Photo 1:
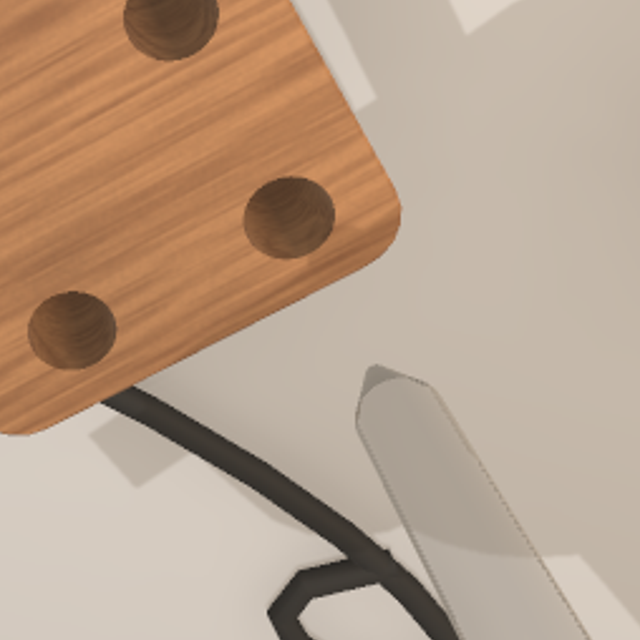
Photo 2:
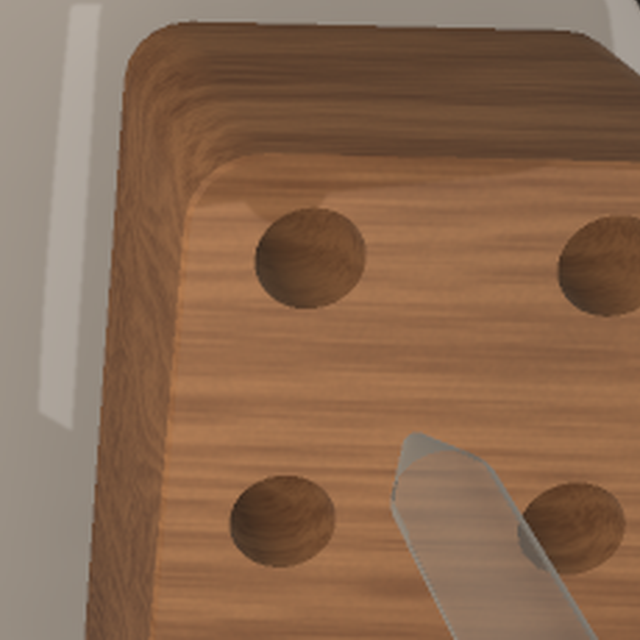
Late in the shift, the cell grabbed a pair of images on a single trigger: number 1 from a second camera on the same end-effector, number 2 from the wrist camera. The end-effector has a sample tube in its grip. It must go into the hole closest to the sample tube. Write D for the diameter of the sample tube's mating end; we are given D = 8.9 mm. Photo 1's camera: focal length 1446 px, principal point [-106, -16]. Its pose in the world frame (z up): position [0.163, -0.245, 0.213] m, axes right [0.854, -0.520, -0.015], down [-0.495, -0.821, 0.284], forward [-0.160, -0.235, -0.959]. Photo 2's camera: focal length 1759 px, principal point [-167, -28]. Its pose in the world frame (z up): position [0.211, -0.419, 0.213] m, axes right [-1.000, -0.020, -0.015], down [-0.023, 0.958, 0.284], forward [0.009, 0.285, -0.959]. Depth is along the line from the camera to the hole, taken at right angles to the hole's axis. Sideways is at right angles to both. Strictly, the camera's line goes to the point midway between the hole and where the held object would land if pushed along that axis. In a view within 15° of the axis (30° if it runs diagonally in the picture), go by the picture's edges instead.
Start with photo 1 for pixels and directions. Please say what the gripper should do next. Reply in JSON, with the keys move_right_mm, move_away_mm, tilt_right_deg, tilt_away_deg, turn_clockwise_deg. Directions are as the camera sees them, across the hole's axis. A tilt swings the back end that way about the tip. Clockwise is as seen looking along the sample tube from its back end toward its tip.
{"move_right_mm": 0.1, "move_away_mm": -0.3, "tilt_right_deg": 0, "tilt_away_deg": 1, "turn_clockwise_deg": 0}
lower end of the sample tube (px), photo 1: [376, 373]
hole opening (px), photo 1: [289, 218]
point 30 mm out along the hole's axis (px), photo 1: [358, 340]
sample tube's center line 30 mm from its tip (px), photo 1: [483, 566]
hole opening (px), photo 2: [310, 258]
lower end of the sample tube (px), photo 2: [416, 443]
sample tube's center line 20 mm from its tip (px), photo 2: [498, 592]
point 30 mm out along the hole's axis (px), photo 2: [393, 408]
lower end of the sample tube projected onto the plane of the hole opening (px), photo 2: [311, 256]
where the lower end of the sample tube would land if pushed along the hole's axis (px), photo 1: [289, 220]
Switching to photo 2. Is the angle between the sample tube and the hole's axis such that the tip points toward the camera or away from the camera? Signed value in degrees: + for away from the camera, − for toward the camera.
-1
